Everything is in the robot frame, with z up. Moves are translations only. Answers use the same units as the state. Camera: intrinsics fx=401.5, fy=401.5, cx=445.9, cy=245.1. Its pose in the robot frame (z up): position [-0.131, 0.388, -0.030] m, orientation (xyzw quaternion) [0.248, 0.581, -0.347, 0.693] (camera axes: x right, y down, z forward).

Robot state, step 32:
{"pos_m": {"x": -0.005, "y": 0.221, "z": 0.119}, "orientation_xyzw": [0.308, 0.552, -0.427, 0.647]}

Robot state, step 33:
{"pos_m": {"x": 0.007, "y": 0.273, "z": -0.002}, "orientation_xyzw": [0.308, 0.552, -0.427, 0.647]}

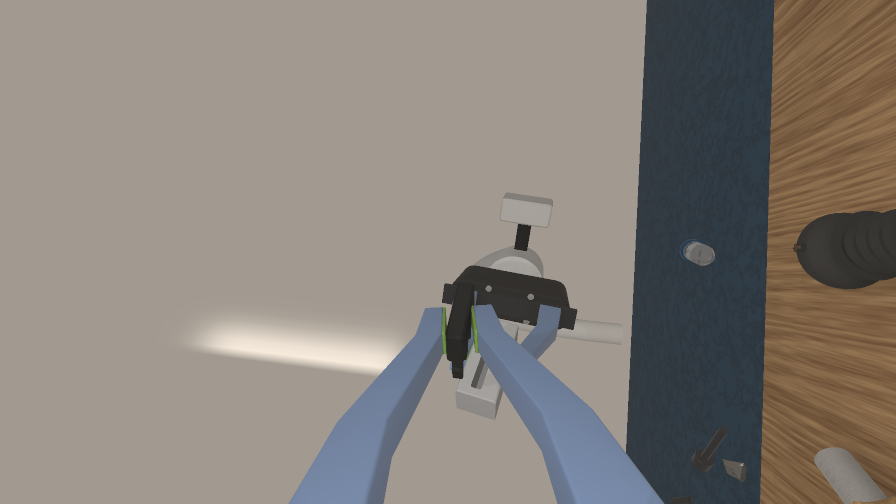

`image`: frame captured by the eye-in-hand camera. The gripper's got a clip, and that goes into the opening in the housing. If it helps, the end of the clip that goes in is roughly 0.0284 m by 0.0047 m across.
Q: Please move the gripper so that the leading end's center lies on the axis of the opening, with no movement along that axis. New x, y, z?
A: {"x": 0.007, "y": 0.263, "z": -0.011}

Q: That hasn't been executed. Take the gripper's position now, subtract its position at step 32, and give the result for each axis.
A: {"x": 0.012, "y": 0.052, "z": -0.121}

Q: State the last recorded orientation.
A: [0.308, 0.552, -0.427, 0.647]
